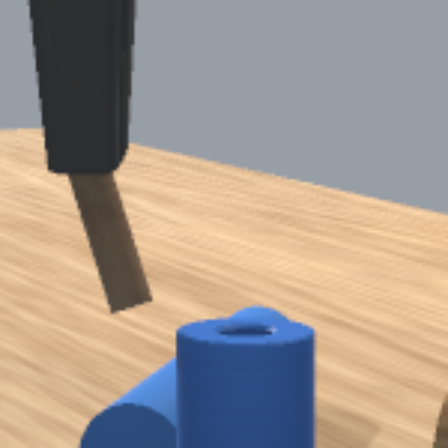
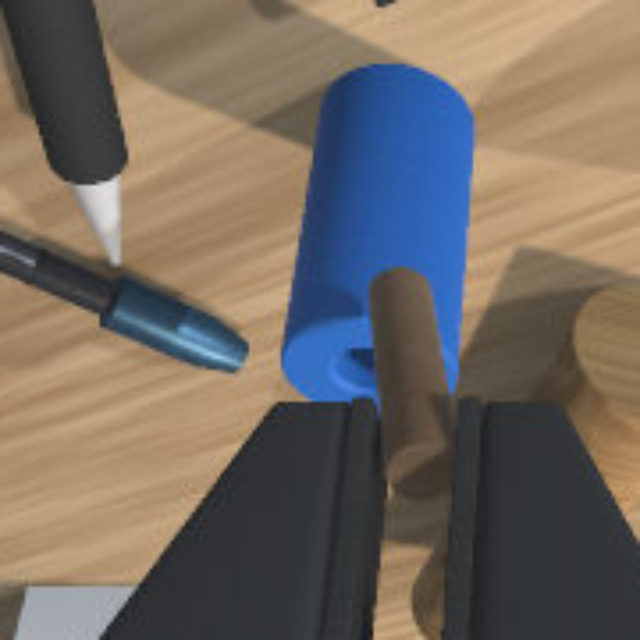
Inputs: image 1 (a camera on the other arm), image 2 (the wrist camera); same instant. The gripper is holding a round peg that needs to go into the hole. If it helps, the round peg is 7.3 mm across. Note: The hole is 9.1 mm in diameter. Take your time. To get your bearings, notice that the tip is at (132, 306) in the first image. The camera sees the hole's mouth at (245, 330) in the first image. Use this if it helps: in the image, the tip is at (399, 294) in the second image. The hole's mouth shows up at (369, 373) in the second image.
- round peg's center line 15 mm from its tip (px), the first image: (105, 220)
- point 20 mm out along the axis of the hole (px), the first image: (245, 207)
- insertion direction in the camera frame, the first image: [0.01, 0.99, 0.17]
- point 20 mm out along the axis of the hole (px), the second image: (353, 508)
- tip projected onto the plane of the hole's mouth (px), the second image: (401, 277)
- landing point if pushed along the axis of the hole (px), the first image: (132, 321)
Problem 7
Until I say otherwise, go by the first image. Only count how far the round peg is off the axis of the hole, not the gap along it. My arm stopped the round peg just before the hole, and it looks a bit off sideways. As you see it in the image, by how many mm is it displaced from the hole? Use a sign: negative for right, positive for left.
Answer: +19 mm
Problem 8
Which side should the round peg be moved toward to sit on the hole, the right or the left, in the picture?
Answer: right
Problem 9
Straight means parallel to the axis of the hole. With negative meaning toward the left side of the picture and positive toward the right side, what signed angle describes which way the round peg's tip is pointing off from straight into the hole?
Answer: +17°
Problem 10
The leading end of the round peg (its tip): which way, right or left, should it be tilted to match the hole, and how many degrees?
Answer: Left, 17°
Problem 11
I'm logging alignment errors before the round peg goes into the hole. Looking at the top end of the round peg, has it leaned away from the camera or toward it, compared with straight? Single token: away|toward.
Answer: away
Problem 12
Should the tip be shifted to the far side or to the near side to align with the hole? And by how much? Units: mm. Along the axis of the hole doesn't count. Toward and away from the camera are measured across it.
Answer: 8 mm to the near side
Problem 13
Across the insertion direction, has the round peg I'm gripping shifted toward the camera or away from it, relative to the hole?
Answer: It has shifted away from the camera.
